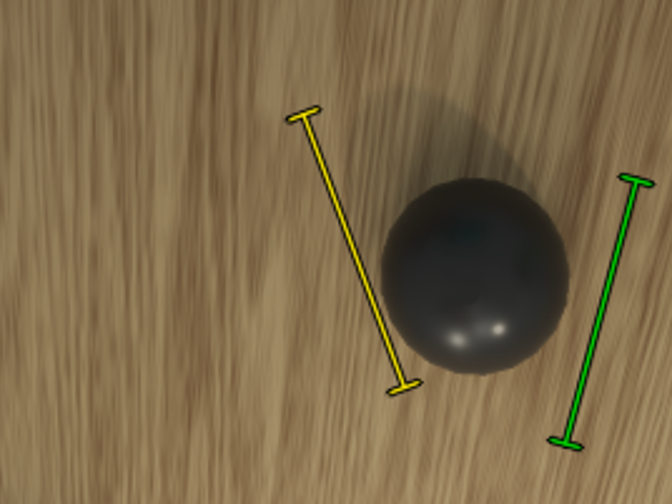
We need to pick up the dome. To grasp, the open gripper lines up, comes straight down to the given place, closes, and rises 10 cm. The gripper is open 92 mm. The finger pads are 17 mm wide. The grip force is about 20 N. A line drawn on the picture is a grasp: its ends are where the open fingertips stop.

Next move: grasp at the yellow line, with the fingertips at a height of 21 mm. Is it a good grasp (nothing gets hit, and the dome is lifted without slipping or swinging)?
No
